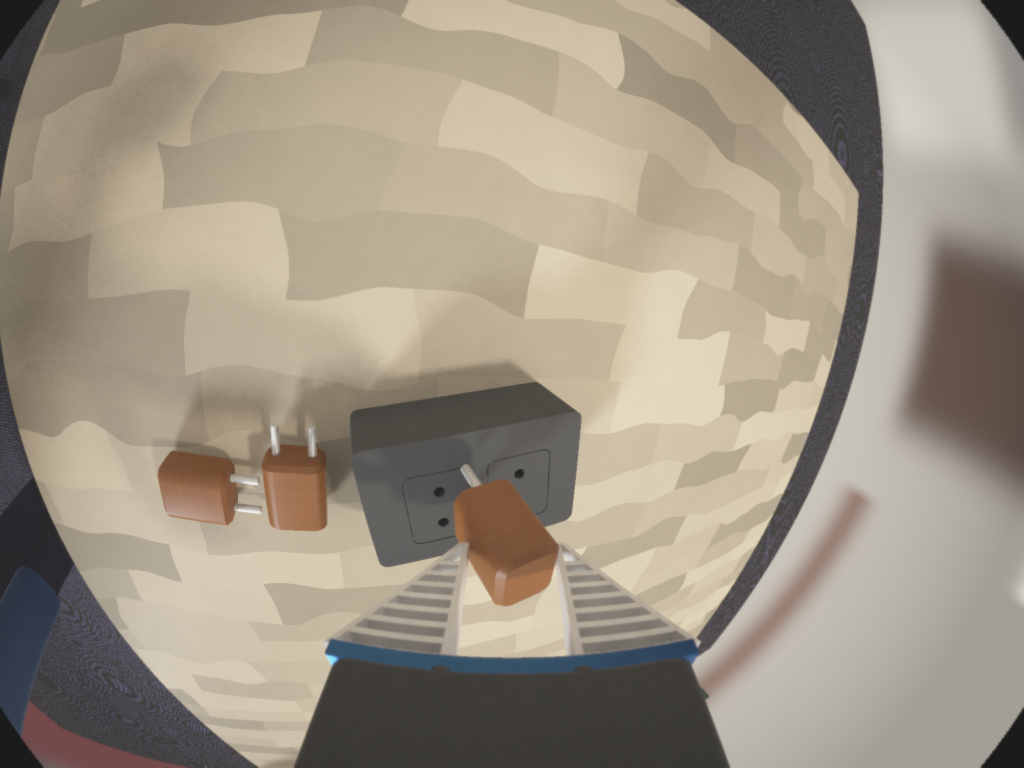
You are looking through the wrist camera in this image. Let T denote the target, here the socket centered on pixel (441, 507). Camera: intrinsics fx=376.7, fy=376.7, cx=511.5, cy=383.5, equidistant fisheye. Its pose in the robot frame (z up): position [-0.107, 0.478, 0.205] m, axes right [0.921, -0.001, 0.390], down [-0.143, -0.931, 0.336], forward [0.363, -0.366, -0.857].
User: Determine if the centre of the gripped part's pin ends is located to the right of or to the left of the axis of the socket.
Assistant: right
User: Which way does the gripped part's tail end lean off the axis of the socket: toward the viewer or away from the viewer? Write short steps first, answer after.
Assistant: Leading end at [465, 482]
50 mm back along its center line: [519, 567]
If it were straight, that would be at [507, 559]
The difference has a component of 14.3 px away from the viewer
At about 1.64 px/mm, that's 14.3 / 1.64 = 8.7 mm
Its tail end leans asin(8.7 / 50) = 10° that way, so its leading end points toward the viewer
So: away
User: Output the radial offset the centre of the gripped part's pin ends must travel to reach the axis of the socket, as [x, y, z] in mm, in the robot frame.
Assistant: [-11.4, -15.0, 0.0]
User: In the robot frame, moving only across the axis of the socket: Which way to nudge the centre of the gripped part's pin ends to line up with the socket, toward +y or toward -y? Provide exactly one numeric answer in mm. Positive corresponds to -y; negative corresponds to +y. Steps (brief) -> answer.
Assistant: Move to the right ≈ -14.8 mm, along [0.97, 0.25, 0.00]
Move away from the viewer ≈ 11.6 mm, along [0.25, -0.97, 0.00]
y: -14.8 × 0.25 + 11.6 × -0.97 = -15.0 mm
So: +15.0
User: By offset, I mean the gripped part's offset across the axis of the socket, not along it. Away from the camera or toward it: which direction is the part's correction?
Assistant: Away from the camera.
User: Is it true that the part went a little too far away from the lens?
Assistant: No
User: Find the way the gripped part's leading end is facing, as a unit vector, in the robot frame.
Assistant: [-0.10, 0.15, -0.98]
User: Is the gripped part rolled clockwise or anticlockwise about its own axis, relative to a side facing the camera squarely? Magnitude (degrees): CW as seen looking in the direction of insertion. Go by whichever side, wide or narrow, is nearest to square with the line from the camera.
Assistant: clockwise, 21 degrees
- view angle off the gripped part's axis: 49 degrees
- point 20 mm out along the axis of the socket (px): [453, 535]
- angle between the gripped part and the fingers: 32 degrees
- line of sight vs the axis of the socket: 41 degrees
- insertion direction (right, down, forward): [-0.39, -0.34, 0.86]
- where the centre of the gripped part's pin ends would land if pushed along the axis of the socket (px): [462, 477]
